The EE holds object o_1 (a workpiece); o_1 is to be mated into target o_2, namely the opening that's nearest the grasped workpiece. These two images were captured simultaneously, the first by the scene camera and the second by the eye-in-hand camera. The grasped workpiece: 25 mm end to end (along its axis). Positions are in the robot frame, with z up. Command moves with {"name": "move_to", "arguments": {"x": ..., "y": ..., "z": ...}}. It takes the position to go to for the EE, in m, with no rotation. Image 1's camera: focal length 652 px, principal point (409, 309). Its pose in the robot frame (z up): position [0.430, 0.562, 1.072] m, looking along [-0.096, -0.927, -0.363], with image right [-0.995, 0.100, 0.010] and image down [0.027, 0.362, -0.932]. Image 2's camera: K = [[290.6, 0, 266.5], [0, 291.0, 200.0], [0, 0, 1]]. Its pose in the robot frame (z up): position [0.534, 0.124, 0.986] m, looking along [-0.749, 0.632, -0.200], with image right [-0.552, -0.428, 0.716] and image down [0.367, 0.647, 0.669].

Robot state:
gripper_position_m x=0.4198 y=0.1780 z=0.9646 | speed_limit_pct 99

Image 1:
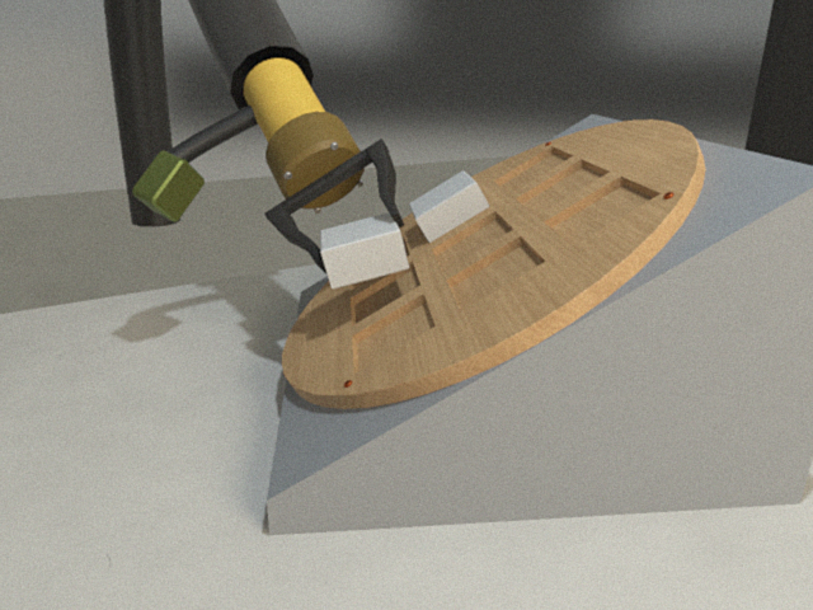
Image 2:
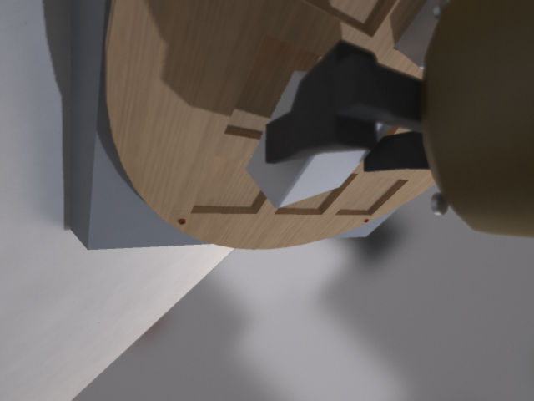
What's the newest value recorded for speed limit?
99%
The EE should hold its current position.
{"name": "move_to", "arguments": {"x": 0.4198, "y": 0.1780, "z": 0.9646}}
